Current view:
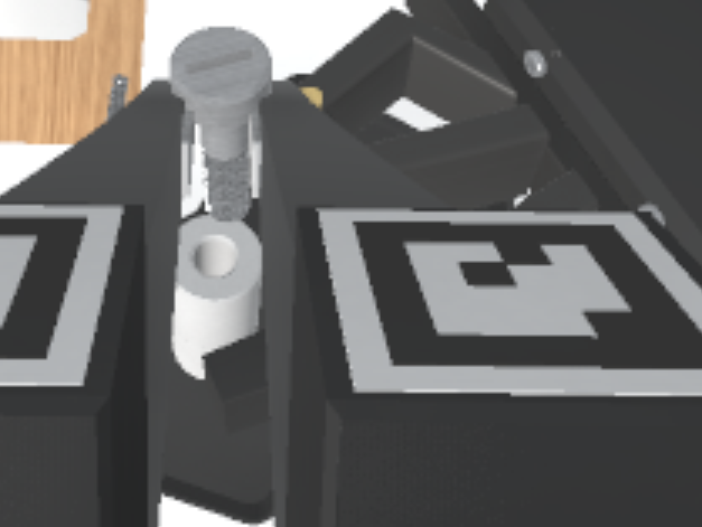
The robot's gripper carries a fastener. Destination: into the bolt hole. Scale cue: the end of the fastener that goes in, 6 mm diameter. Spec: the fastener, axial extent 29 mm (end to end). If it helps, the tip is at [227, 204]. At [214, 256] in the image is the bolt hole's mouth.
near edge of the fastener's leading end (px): [227, 223]
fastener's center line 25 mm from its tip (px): [221, 86]
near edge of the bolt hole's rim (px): [214, 275]
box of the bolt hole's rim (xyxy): [193, 237, 235, 275]
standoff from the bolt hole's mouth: 21 mm
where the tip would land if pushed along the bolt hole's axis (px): [226, 272]
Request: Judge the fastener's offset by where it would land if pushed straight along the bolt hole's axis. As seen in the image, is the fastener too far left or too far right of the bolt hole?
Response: Too far right
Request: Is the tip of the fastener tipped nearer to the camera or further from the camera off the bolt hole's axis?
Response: nearer
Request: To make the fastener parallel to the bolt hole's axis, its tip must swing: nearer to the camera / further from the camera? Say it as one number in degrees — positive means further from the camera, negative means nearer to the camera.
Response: 3
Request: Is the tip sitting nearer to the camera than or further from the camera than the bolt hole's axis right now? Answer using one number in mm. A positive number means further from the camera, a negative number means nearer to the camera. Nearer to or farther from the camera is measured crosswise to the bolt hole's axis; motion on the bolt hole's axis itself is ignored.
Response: -3
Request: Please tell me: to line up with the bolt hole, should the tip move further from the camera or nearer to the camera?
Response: further
